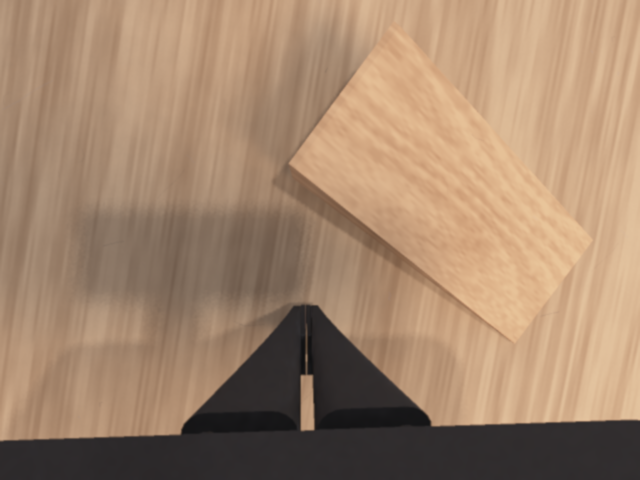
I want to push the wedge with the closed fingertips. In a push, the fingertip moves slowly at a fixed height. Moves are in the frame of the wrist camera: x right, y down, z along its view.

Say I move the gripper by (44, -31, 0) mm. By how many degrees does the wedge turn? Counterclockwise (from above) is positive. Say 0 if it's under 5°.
24

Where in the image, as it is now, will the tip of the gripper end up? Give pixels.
(430, 232)

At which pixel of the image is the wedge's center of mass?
(421, 182)
